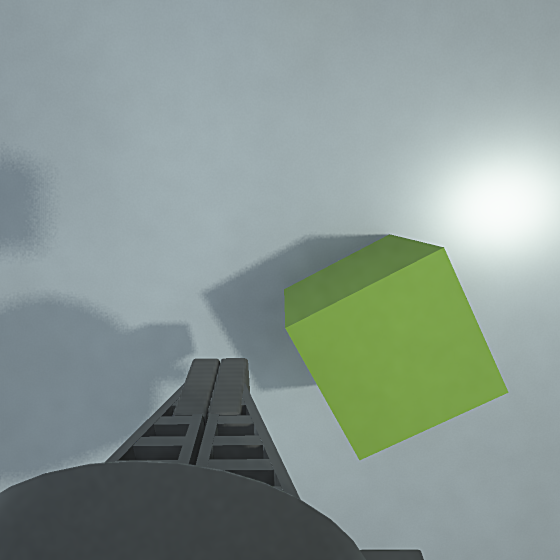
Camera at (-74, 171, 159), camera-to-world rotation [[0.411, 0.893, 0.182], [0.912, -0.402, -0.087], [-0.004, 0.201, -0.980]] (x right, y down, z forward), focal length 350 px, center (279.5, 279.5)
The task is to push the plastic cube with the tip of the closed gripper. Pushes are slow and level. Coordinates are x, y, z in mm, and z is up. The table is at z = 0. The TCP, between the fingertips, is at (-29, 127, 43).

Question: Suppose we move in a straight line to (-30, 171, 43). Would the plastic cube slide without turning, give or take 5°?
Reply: No.
